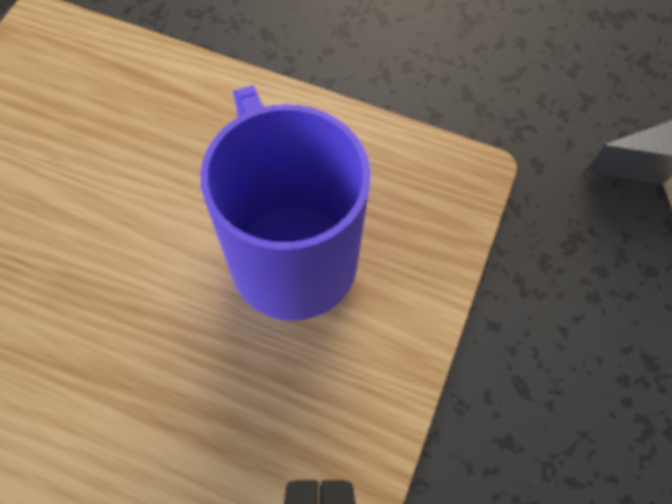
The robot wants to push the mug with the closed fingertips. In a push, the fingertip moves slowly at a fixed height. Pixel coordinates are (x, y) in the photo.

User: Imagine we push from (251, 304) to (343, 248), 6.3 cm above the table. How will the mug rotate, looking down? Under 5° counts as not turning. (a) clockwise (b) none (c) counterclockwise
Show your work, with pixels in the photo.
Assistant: In the photo, it goes mostly right.
The center of mass is at (287, 220). Projected to the push's height, it's at (285, 201).
The push's line passes below the center of mass.
Pushing right, below the center of mass, turns it counterclockwise.
Answer: c
